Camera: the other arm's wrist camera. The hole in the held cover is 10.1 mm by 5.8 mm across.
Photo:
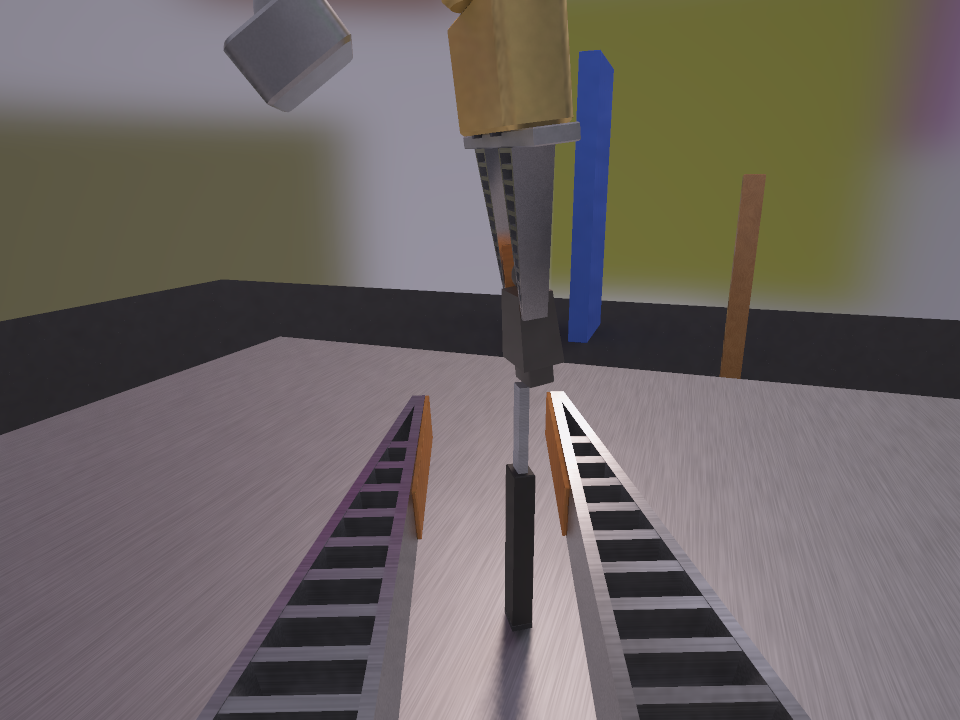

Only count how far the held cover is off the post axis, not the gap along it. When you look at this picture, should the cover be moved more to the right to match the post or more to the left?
left

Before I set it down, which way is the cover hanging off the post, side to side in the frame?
Right

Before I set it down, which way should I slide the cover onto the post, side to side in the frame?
Left

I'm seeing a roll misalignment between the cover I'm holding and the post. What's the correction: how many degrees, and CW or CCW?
6.6° CW

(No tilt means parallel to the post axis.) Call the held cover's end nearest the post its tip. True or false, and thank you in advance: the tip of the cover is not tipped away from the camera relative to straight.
False

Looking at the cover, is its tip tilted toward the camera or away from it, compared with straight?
away

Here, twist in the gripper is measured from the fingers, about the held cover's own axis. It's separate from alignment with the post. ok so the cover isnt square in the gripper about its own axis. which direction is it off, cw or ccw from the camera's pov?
ccw

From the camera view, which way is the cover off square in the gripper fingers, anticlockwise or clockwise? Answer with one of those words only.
anticlockwise

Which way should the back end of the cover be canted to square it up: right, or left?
It should be canted right.
